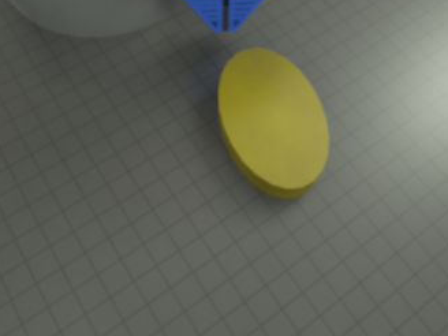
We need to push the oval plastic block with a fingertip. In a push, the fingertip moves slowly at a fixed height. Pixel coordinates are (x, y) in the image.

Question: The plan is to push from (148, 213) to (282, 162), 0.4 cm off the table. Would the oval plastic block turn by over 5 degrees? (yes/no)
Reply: yes
